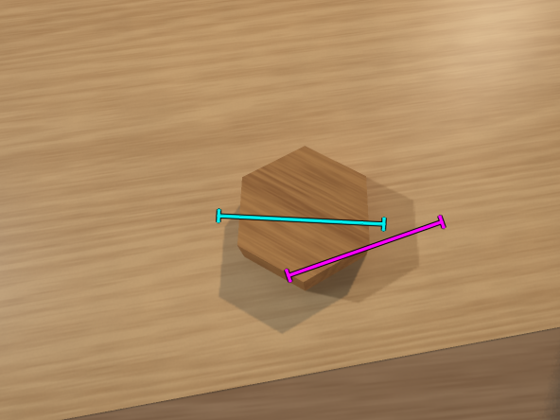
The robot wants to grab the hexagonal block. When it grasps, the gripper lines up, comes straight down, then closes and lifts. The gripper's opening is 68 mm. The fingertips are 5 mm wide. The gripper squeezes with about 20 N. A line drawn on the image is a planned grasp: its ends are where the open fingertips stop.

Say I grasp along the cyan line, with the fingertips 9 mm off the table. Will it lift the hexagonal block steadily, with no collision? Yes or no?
Yes
